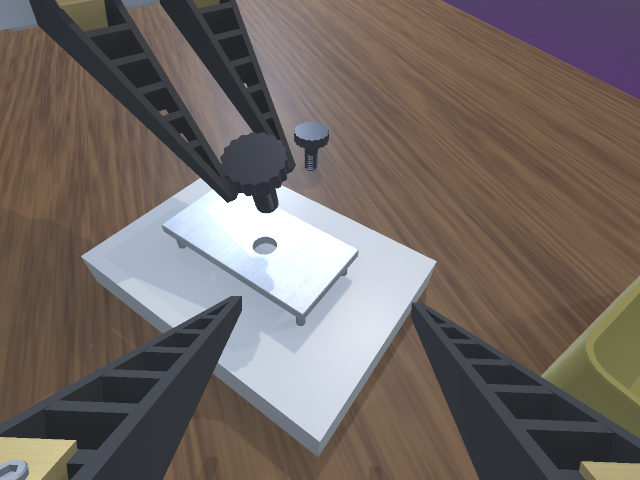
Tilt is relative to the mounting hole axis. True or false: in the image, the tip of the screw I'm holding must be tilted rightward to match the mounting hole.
False
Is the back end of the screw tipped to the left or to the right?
left
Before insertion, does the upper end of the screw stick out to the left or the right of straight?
left
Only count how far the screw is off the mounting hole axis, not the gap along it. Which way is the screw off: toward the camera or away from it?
Away from the camera, 2.1 mm.
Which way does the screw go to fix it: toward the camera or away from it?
Toward the camera, 2.1 mm.
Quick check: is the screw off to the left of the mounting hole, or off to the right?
It's off to the right.
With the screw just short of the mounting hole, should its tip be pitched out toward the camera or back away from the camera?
Out toward the camera
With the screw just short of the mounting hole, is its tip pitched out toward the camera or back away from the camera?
Back away from the camera
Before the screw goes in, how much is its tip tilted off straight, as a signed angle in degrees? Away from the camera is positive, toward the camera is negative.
+14°
